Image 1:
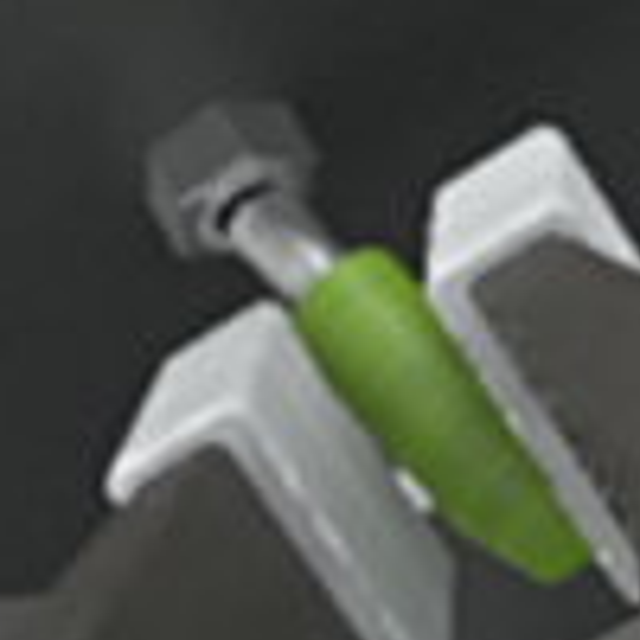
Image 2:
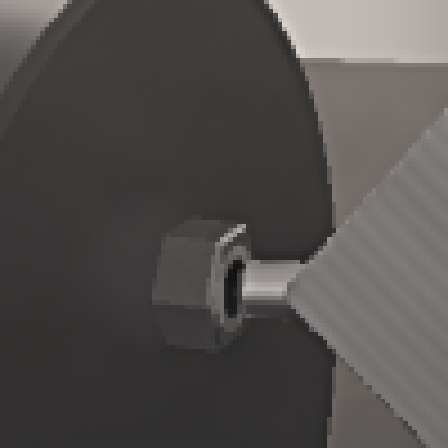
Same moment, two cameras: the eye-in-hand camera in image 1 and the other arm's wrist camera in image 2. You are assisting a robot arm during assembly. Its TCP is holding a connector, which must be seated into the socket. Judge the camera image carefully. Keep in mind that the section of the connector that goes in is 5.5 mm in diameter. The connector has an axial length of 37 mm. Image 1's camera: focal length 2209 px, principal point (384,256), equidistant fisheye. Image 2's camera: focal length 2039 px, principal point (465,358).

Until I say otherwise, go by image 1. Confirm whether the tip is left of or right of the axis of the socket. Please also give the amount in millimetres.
Right, 0.2 mm
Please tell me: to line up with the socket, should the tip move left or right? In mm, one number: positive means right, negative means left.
-0.2
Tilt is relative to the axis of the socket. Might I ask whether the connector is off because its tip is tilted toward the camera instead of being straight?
No
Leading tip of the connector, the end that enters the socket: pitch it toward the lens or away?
Toward the lens
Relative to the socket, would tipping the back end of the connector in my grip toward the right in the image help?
No
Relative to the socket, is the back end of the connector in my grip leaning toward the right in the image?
Yes
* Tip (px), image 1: (254,212)
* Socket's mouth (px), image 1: (249,209)
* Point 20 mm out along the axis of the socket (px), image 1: (370,416)
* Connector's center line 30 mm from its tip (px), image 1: (507,478)
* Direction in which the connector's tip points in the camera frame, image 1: [-0.60, -0.61, 0.52]
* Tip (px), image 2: (240,288)
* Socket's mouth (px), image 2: (234,288)
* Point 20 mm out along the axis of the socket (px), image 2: (430,313)
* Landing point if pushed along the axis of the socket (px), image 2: (235,287)
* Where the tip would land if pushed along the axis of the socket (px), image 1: (251,207)
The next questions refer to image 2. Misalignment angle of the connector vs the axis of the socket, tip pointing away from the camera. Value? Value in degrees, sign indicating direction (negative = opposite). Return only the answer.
-10
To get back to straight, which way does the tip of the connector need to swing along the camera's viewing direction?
Away from the camera
